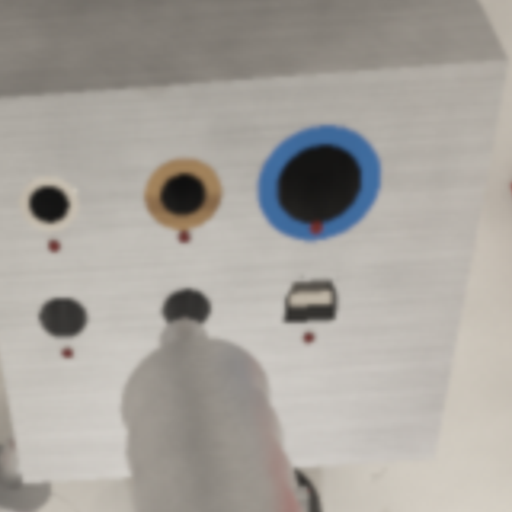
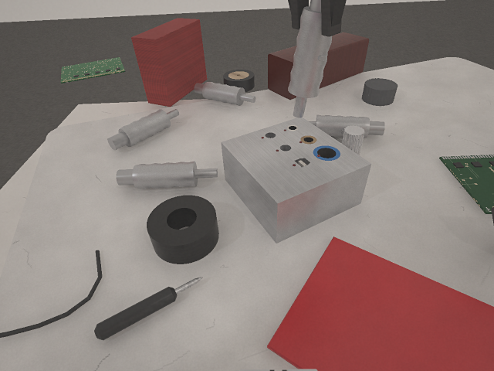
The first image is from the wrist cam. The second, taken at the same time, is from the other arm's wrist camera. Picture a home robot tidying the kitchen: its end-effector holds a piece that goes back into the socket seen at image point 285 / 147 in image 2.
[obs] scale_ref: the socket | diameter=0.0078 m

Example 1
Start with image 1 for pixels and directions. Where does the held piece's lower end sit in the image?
[183, 340]
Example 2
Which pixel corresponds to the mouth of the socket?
[186, 309]
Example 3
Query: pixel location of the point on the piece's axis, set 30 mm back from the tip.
[207, 464]
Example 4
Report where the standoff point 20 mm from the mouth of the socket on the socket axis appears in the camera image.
[192, 389]
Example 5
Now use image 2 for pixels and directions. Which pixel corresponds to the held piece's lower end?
[298, 115]
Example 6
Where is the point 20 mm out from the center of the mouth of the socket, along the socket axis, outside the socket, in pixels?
[286, 121]
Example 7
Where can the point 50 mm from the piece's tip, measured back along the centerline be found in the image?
[315, 33]
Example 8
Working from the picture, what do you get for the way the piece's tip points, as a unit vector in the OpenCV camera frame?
[-0.09, 0.76, 0.64]
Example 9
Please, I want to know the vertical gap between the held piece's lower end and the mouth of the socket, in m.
0.0213 m
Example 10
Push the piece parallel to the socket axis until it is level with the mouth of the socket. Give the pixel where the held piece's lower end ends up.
[296, 142]
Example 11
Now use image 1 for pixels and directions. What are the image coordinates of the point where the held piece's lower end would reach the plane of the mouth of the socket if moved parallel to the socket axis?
[176, 255]
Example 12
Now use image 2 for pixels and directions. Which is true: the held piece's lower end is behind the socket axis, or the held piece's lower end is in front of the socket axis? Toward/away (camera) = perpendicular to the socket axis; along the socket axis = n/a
Behind
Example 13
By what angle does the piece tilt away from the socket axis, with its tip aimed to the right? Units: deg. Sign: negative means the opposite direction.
-7
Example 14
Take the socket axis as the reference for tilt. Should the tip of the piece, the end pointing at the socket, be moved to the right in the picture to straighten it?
Yes
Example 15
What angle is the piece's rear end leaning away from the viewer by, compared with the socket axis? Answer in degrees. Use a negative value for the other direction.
1
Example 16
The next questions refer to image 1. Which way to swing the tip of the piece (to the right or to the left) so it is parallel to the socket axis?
Right
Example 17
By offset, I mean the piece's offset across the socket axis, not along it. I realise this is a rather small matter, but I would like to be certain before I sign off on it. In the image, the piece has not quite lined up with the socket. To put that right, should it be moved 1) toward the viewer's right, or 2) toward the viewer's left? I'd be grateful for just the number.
1
